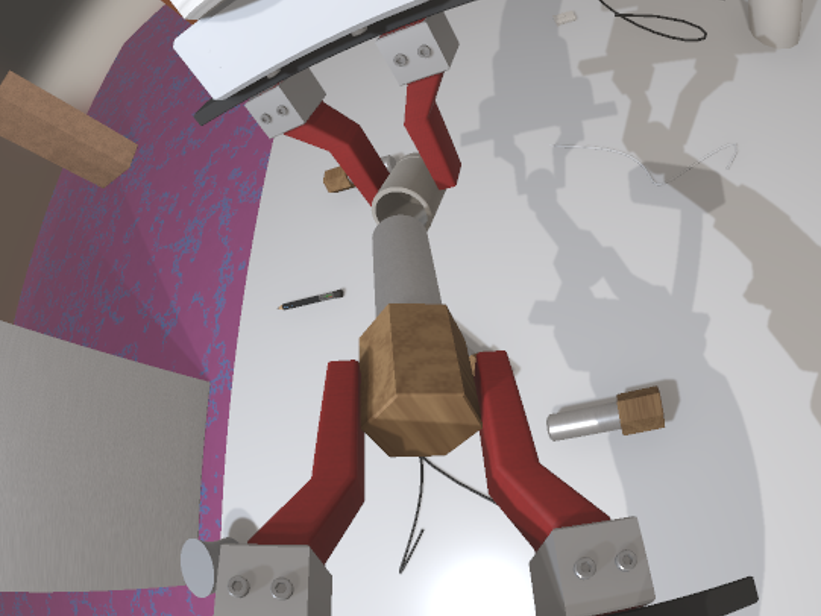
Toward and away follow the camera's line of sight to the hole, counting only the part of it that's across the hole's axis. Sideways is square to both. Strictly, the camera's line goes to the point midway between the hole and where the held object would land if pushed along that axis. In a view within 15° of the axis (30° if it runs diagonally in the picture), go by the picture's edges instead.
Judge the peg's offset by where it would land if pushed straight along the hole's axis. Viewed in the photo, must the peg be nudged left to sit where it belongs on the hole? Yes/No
Yes
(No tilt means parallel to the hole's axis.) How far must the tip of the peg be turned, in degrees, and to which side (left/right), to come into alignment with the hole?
17 degrees, right
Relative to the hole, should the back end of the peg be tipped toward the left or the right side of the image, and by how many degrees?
Toward the left side, 17 degrees
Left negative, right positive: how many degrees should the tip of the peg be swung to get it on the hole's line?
17°
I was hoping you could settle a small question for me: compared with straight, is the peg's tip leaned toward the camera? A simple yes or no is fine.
No
